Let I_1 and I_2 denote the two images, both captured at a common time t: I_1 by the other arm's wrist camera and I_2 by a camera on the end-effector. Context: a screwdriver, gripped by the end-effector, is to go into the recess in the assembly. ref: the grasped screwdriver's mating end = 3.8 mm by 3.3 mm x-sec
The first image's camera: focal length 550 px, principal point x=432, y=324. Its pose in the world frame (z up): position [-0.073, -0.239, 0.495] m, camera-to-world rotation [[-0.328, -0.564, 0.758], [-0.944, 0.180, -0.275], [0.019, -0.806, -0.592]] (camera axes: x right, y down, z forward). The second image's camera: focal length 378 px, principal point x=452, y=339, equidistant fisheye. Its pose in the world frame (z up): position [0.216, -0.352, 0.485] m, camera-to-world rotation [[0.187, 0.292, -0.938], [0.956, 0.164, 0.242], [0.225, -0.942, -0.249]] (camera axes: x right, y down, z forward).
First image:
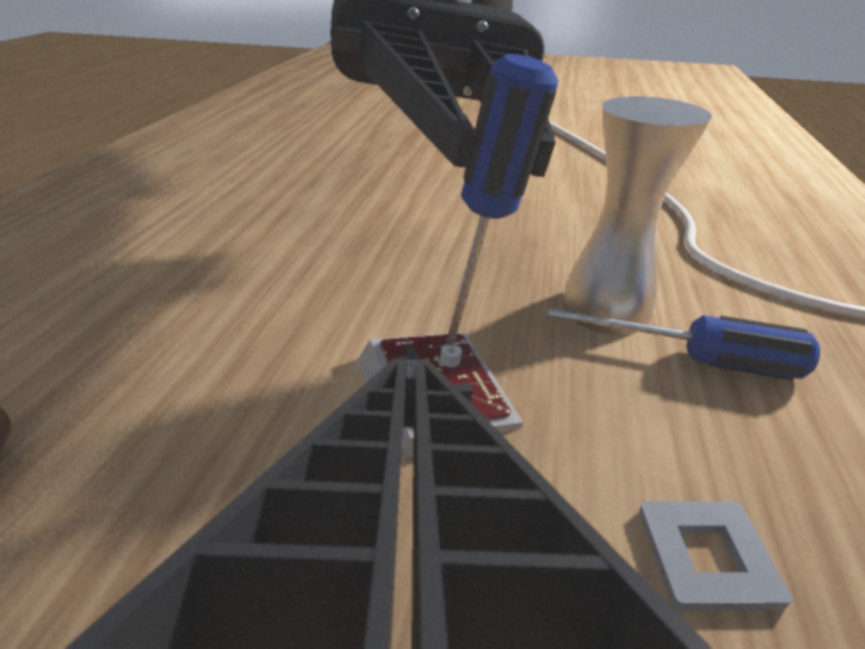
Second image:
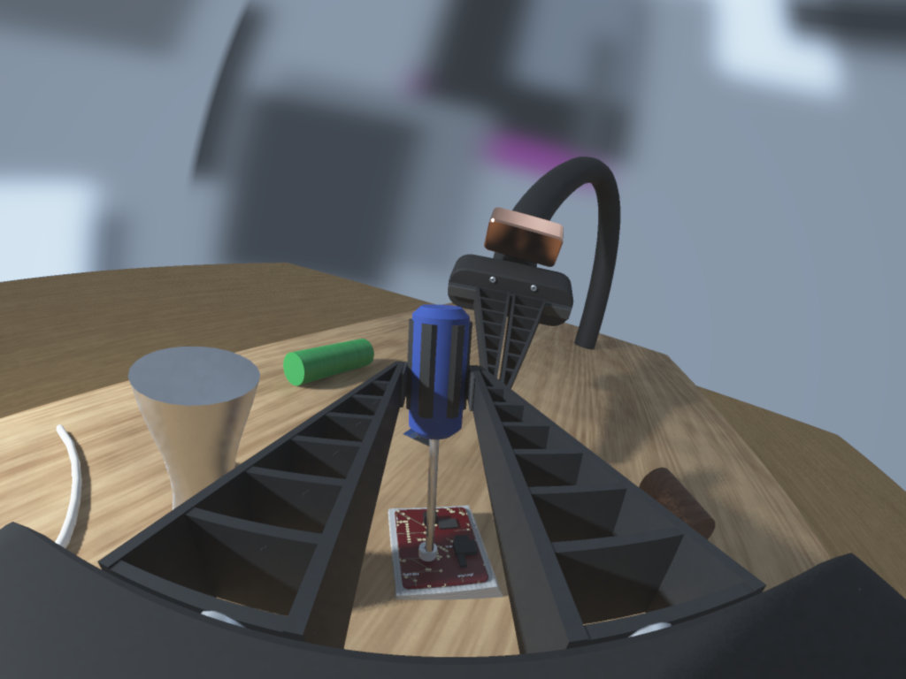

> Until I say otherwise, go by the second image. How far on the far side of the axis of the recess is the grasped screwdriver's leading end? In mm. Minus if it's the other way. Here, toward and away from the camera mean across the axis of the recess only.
-2.9
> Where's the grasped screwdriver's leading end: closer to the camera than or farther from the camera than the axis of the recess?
closer
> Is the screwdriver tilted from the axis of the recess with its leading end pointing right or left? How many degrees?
1° right
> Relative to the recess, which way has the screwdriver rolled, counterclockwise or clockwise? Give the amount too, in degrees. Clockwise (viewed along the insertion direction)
Hard to tell from this view: probably between 24° clockwise and 17° counterclockwise. I'd look again from closer, or from another side.
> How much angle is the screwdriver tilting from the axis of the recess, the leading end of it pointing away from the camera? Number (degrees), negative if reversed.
-5
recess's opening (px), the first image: x=452, y=350
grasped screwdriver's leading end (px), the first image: x=449, y=342
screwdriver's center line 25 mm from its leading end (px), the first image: x=463, y=295
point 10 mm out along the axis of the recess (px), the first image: x=456, y=330
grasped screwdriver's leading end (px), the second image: x=429, y=550
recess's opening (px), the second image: x=428, y=547
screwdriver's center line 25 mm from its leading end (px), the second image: x=431, y=509
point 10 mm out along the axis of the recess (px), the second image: x=429, y=533
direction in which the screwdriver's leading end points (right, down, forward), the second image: [-0.06, 0.98, 0.19]
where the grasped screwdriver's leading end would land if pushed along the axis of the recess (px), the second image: x=429, y=552
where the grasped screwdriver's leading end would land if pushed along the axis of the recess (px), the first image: x=449, y=345
